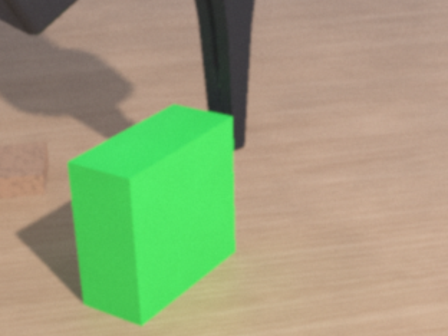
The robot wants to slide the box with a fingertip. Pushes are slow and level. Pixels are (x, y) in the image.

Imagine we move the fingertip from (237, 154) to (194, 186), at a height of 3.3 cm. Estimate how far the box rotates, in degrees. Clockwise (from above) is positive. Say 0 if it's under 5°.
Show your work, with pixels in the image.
In the image, it goes mostly left.
The center of mass is at (158, 210).
The push's line passes through the center of mass.
Pushing left, through the center of mass, slides it with almost no turn.
Answer: 0
